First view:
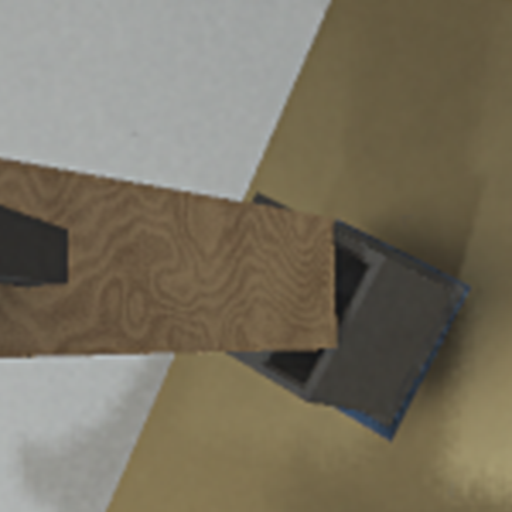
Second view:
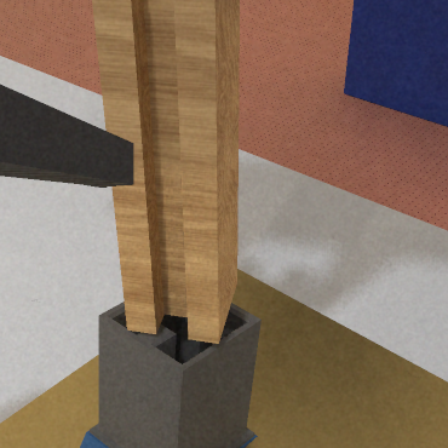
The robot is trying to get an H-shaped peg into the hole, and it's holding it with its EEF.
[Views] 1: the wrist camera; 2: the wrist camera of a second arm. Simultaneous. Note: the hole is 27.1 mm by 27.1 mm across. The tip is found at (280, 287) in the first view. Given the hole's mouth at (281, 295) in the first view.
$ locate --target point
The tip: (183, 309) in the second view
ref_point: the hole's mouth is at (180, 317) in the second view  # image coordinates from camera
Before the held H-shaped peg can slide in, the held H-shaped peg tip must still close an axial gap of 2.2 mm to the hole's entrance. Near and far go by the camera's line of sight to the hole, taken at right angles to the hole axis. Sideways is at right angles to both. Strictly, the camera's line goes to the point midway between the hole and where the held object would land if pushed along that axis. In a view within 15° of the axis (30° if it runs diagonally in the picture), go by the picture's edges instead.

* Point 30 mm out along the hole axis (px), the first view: (212, 271)
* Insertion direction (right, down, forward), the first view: [0.51, 0.06, 0.86]
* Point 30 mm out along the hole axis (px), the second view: (186, 226)
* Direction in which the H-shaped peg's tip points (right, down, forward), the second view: [0.06, 0.76, 0.64]
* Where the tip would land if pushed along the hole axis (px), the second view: (183, 315)
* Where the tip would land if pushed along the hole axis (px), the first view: (284, 288)
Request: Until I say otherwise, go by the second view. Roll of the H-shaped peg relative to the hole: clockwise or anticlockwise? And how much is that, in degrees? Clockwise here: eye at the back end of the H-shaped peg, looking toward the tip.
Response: 29° anticlockwise
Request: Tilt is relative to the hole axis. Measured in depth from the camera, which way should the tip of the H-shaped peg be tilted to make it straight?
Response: Toward the camera
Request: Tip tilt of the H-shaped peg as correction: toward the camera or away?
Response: As correction, the tip should be tilted 6° toward the camera.
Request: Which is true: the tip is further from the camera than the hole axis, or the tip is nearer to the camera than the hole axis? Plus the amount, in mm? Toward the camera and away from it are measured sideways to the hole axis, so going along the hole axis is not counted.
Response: 1 mm further
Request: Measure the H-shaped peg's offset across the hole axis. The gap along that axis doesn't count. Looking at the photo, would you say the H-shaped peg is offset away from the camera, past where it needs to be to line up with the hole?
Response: Yes
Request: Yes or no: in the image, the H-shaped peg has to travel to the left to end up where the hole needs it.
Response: Yes
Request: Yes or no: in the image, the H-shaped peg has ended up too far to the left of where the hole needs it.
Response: No
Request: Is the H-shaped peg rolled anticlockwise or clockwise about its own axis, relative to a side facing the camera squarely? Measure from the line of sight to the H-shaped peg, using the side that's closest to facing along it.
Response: Clockwise
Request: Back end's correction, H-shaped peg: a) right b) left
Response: a
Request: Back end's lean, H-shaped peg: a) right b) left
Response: b
